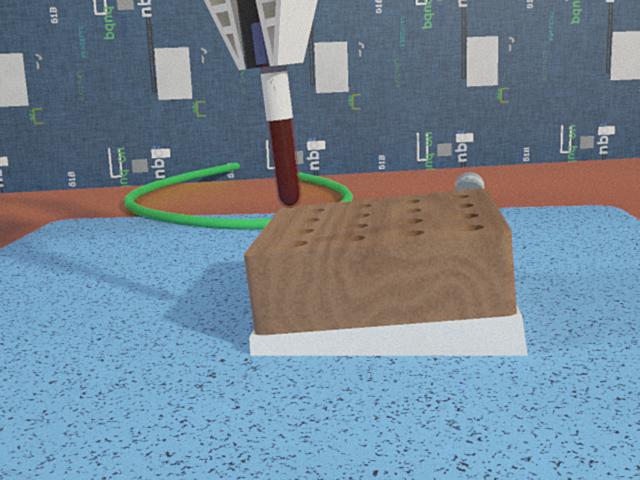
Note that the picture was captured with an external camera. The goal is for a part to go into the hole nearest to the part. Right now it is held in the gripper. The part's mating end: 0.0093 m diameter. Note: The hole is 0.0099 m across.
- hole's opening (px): (295,244)
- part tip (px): (290,207)
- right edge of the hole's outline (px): (308,242)
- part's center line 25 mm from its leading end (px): (282,140)
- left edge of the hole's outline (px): (281,245)
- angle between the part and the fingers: 0°
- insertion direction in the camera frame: [0.12, 0.97, 0.22]
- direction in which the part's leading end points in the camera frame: [0.11, 0.97, 0.22]
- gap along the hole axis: 13.9 mm
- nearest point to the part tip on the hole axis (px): (290,207)
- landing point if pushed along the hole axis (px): (295,243)
